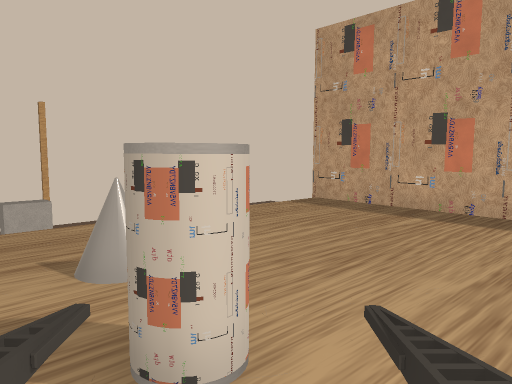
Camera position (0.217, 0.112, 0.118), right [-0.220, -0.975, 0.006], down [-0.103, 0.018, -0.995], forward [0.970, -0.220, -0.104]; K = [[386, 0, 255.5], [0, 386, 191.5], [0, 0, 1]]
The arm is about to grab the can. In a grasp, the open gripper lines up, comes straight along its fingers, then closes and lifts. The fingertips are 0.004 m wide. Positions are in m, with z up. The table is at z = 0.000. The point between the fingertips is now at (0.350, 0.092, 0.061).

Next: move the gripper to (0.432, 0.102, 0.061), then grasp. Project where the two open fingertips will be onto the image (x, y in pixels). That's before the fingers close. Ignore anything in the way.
(101, 252) and (277, 253)

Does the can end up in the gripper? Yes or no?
Yes

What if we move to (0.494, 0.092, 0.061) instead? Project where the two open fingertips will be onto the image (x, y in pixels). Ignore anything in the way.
(129, 230) and (266, 231)

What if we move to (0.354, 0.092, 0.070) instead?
(91, 280) and (359, 282)

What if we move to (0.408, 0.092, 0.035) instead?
(114, 313) and (306, 314)
